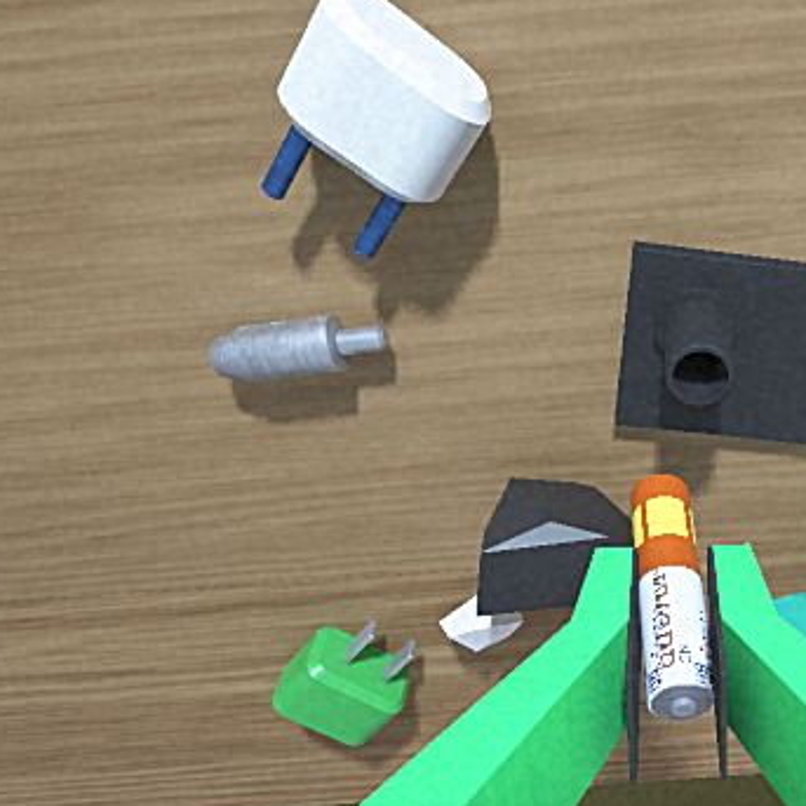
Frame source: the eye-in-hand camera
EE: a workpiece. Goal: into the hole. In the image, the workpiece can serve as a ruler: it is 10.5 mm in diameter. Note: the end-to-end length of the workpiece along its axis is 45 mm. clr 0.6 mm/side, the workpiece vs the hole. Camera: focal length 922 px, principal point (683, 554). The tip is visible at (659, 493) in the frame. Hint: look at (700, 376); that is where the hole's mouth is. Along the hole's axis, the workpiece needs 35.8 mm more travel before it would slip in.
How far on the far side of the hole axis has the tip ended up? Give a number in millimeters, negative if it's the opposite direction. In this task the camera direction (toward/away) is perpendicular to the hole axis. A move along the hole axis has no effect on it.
+2.2

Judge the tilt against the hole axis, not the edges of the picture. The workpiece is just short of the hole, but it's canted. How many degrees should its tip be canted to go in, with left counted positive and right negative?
-3.7°

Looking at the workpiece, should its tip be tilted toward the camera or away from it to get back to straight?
away

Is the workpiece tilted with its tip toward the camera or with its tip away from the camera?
It's tilted 6.9° with its tip toward the camera.

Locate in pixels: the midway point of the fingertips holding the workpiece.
(674, 592)

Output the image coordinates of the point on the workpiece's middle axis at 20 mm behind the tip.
(669, 579)

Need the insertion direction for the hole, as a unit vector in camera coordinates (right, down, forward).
[-0.02, -0.67, 0.74]

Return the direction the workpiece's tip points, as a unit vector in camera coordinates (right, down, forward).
[-0.09, -0.75, 0.66]

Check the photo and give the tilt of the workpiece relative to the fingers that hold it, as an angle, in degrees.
22.8

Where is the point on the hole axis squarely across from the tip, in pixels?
(708, 482)

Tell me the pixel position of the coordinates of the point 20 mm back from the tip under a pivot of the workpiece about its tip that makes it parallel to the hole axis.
(660, 569)

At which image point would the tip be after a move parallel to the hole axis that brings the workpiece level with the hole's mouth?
(658, 387)
